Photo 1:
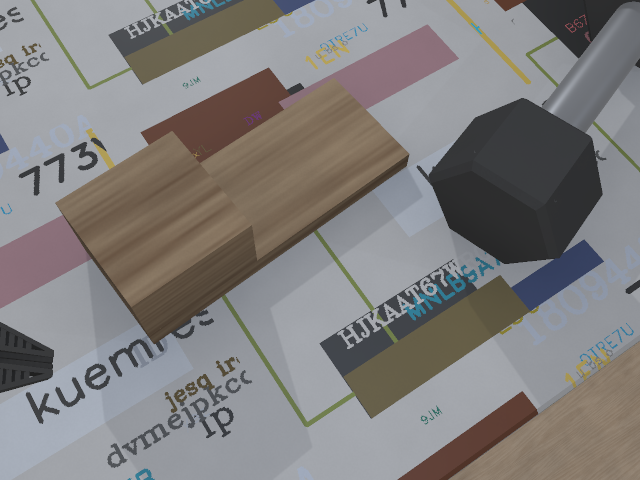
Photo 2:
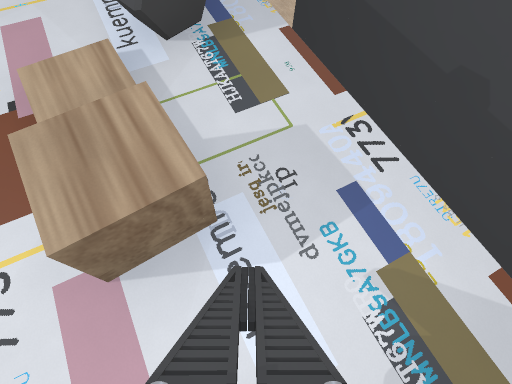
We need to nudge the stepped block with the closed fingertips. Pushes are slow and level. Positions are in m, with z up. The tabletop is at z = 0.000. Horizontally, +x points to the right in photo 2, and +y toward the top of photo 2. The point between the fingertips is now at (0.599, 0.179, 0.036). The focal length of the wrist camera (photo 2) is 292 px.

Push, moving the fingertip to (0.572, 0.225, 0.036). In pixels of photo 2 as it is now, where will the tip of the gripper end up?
(187, 163)

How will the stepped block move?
It slides, and turns counterclockwise by about 10° (seen from above).
